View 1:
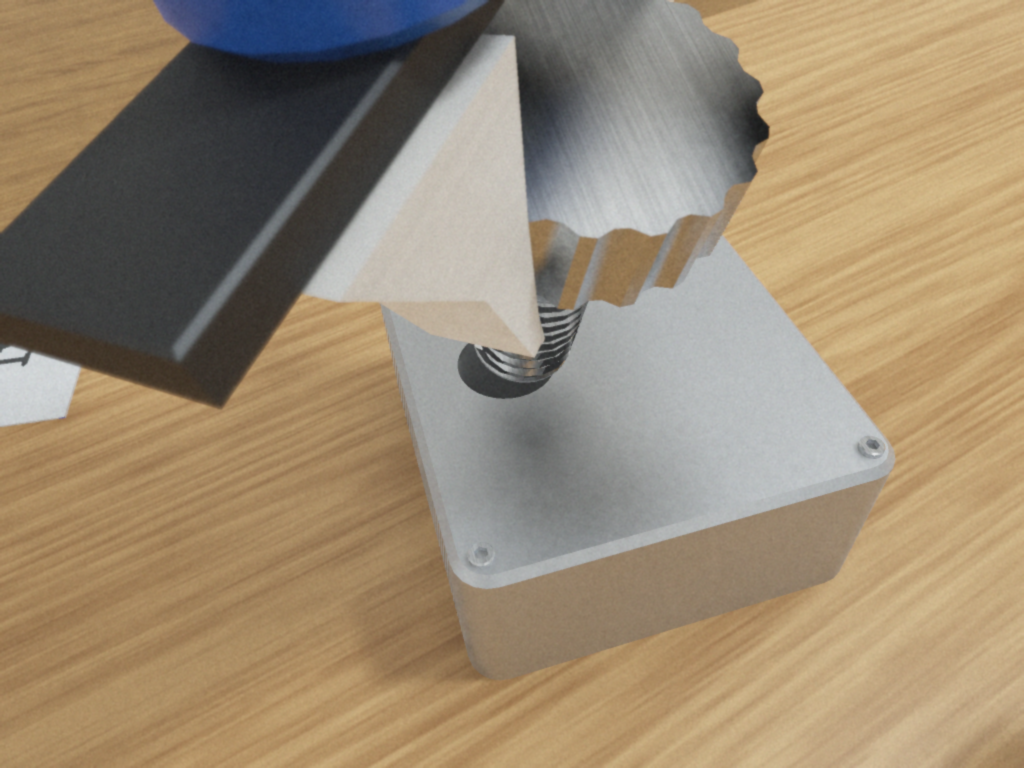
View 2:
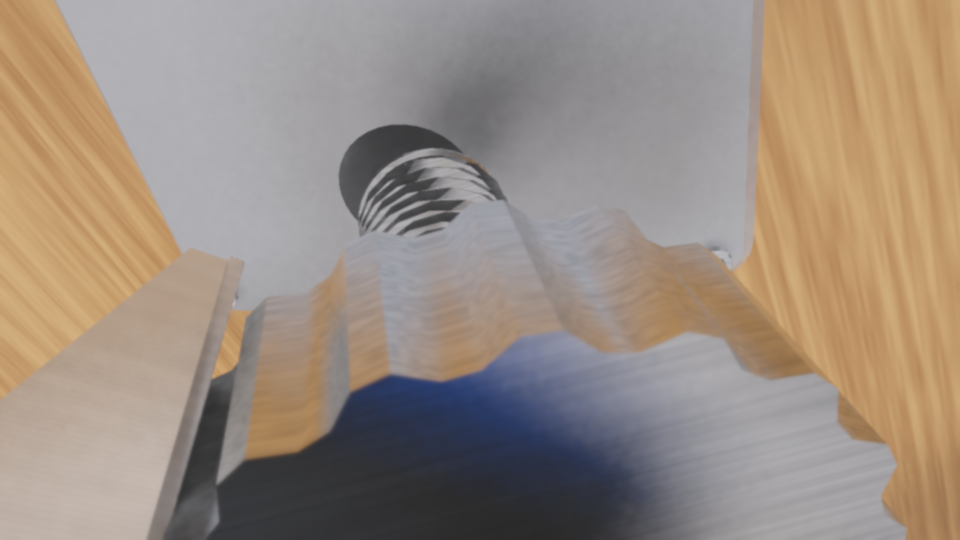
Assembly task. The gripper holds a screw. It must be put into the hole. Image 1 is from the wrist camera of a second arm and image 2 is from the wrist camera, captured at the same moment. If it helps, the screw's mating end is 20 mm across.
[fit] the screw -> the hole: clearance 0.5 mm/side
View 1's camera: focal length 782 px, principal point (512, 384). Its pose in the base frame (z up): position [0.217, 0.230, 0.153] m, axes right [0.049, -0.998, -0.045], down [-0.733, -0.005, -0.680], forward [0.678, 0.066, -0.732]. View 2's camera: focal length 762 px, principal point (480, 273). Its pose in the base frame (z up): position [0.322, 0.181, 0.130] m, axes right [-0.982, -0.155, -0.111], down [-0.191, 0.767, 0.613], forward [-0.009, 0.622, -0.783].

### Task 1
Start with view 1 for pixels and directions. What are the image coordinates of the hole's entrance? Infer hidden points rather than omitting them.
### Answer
(506, 362)
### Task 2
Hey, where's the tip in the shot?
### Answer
(521, 340)
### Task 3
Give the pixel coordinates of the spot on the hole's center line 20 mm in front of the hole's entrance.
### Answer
(501, 289)
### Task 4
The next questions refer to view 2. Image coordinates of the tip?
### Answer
(431, 215)
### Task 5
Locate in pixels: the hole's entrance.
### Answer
(408, 188)
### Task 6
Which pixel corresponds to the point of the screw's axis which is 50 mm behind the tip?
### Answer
(504, 493)
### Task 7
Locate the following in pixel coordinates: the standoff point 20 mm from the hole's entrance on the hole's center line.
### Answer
(379, 271)
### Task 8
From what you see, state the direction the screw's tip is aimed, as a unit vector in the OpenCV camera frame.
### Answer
[-0.17, -0.50, 0.85]
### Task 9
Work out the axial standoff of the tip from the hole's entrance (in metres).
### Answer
0.011 m
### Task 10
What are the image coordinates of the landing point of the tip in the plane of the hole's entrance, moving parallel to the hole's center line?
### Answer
(443, 173)
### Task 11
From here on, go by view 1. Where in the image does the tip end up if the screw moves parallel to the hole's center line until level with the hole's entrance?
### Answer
(523, 378)
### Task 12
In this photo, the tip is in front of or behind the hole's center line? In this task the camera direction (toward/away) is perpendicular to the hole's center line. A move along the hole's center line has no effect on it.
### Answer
in front
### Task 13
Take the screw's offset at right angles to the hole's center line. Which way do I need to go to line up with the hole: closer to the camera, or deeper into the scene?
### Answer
Deeper into the scene.
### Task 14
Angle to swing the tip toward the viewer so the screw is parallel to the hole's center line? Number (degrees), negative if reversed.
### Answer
16
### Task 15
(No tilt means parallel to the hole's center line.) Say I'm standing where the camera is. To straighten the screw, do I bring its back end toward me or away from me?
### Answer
Away
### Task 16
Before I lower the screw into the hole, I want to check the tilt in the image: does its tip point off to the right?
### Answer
No
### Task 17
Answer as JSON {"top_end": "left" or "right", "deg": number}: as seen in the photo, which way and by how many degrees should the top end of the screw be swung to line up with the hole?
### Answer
{"top_end": "left", "deg": 9}
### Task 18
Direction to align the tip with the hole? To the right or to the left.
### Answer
left
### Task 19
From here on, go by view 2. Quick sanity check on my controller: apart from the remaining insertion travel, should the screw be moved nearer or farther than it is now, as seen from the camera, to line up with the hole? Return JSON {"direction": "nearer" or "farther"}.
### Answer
{"direction": "farther"}
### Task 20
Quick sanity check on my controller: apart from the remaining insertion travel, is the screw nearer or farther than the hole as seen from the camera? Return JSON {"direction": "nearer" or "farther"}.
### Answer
{"direction": "nearer"}
